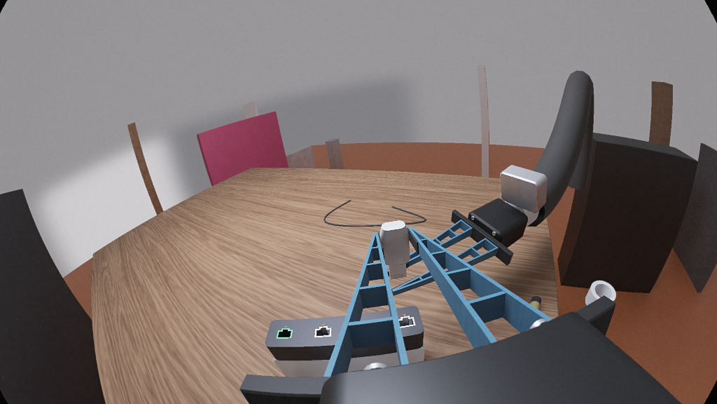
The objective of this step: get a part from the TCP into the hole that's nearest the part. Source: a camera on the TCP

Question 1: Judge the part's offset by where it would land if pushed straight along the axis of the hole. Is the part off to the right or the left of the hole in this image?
The left
